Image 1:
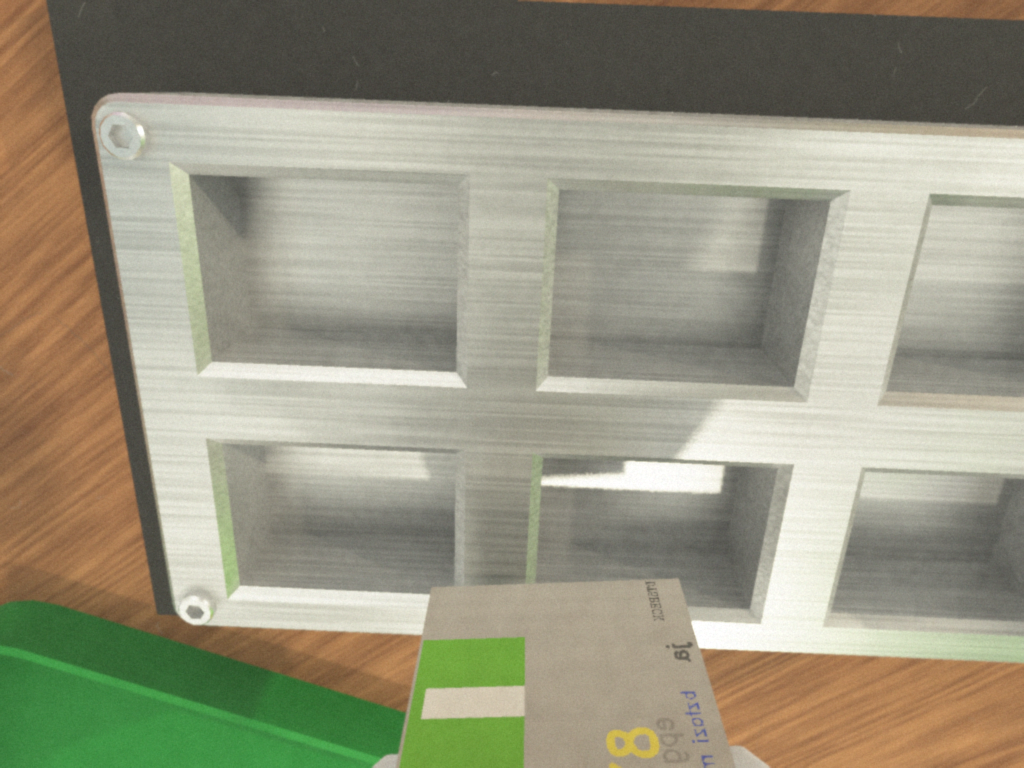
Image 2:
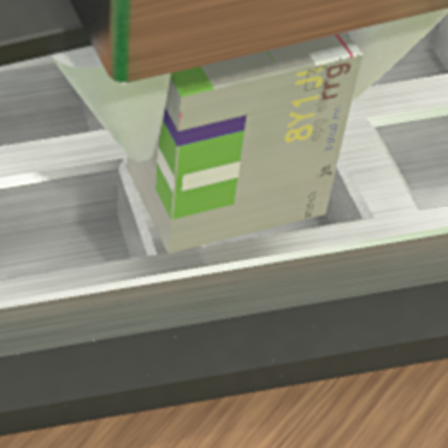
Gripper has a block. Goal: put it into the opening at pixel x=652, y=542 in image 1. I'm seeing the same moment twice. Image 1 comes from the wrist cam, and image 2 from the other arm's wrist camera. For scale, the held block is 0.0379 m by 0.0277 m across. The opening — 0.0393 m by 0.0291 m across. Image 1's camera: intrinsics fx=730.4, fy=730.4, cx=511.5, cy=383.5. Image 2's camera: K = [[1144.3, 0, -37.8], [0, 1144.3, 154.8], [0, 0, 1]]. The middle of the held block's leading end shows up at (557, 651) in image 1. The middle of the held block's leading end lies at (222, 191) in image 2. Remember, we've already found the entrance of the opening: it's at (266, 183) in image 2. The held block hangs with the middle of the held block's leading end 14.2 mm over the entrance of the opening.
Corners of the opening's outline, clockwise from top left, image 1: (543, 462), (781, 473), (752, 615), (534, 605)
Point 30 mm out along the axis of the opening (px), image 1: (686, 671)
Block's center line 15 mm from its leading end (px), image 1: (561, 727)
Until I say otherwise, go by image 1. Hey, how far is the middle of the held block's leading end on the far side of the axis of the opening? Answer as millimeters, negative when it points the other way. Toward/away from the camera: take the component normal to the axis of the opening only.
+8
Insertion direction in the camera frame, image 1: [0.02, -0.38, 0.93]
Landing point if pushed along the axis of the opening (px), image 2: (217, 230)
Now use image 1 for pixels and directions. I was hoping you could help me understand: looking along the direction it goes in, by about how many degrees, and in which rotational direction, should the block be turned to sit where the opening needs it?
5.6° clockwise
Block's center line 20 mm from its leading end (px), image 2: (230, 131)
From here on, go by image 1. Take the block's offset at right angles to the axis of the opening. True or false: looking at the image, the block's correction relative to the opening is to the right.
True
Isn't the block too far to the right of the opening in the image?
No
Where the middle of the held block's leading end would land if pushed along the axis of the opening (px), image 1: (554, 595)
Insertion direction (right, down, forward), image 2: [0.08, 0.68, 0.72]
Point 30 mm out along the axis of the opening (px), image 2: (281, 97)
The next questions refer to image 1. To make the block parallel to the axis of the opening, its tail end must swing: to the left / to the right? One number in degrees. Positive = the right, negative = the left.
0.0
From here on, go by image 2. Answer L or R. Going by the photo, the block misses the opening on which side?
L
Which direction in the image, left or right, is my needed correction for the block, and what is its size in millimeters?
Right, 10 mm
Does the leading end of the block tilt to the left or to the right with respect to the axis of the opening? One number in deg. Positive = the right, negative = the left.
0.0
